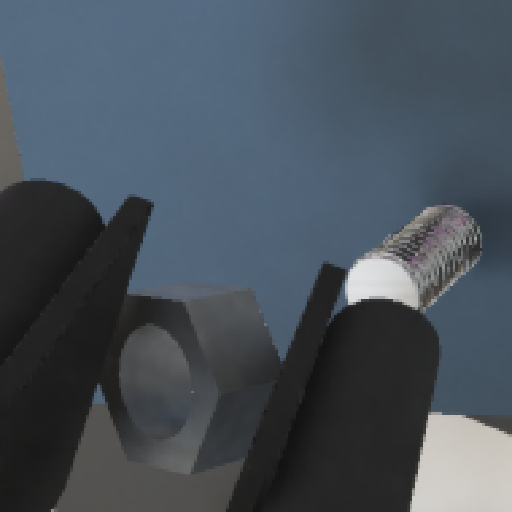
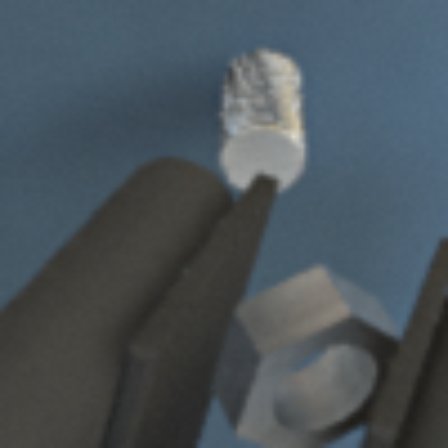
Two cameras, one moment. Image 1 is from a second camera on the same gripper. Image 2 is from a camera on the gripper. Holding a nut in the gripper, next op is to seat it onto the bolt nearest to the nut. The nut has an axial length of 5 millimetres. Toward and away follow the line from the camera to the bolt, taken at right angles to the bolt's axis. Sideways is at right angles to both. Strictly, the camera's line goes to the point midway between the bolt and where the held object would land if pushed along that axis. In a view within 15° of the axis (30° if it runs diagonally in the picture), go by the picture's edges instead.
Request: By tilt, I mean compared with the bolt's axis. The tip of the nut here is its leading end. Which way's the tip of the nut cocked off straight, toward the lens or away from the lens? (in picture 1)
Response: Toward
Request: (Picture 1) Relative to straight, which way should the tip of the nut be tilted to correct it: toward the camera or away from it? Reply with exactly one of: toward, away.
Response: away
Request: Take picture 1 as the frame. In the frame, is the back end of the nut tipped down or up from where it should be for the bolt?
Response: up
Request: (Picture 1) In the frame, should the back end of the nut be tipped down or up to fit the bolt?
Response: down
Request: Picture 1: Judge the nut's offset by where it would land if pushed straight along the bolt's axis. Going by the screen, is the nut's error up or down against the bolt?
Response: The error is up on the screen.
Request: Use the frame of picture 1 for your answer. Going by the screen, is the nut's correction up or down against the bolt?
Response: The correction is down on the screen.
